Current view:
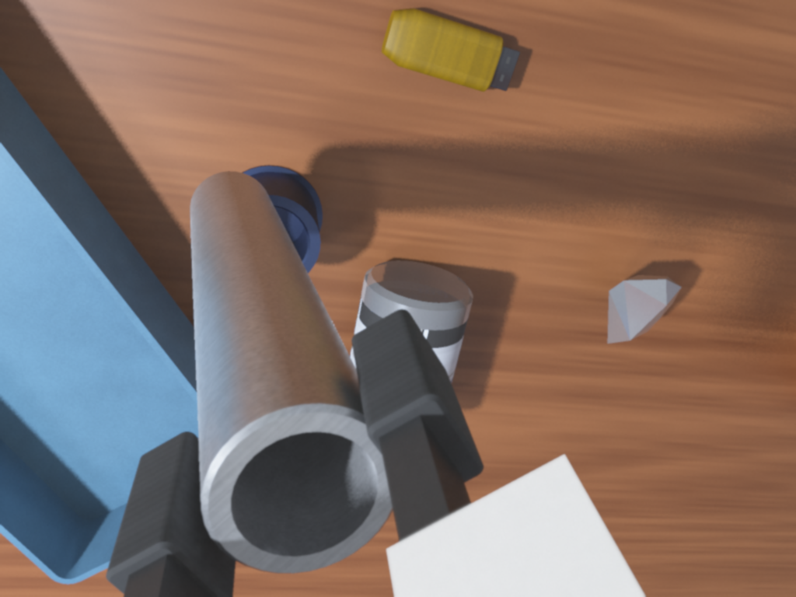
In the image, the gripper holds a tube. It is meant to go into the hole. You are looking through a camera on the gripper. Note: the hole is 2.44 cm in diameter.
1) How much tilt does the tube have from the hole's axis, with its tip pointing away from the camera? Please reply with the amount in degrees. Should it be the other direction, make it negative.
5.9

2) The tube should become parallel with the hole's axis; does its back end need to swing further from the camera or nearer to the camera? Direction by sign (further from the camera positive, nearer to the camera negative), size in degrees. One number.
5.9

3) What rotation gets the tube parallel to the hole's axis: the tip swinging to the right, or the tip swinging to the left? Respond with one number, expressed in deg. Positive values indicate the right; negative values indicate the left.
6.7

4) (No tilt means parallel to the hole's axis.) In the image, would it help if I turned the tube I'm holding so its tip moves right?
Yes

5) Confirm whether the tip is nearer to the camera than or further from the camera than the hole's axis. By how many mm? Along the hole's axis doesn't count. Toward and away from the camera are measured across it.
Nearer, 14.7 mm

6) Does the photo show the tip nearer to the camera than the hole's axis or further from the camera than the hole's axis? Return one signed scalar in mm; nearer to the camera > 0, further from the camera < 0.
14.7

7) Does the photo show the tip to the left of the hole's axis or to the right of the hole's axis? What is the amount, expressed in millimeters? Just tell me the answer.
Left, 12.5 mm

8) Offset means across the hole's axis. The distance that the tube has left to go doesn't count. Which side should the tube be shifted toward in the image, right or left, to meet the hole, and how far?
Right, 12.5 mm
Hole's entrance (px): (269, 243)
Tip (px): (231, 210)
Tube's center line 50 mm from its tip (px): (245, 264)
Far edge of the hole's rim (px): (265, 277)
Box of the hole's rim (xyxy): [231, 207, 307, 277]
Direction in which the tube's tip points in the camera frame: [-0.28, -0.35, 0.89]

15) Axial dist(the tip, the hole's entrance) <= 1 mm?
No
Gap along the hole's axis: 16.1 mm
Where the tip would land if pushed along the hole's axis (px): (235, 194)
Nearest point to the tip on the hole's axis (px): (268, 262)
